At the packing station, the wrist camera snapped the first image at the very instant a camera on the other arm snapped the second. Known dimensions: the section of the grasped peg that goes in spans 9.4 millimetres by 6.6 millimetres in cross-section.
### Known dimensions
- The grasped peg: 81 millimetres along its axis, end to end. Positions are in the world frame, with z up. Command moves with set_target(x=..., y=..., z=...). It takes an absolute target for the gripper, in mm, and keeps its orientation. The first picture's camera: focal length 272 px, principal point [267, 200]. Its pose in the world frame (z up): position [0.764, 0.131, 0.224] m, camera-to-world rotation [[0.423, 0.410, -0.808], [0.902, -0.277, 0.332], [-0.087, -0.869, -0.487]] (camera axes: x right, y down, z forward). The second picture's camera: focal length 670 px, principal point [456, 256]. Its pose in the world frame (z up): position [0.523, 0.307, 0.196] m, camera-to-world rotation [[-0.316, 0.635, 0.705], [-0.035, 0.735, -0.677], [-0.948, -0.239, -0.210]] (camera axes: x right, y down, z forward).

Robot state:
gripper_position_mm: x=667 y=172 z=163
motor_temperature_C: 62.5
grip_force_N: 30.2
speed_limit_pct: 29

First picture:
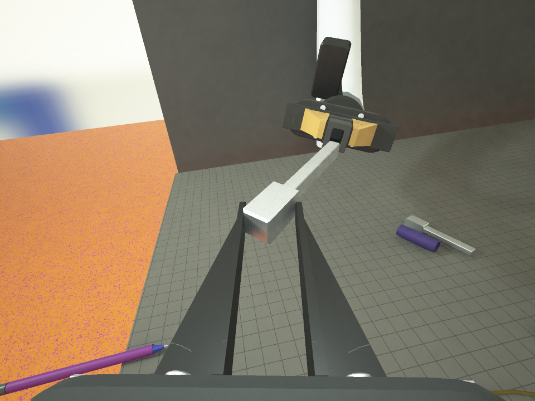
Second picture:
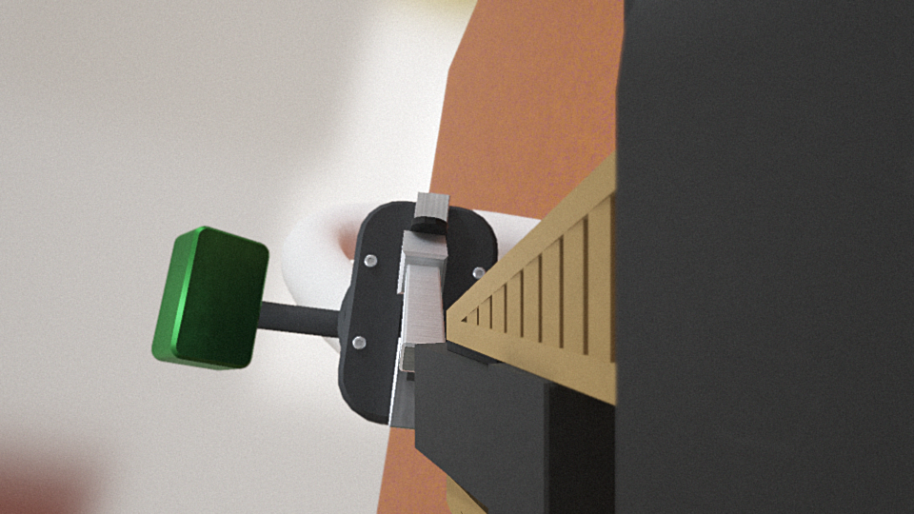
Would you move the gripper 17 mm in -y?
set_target(x=667, y=155, z=163)
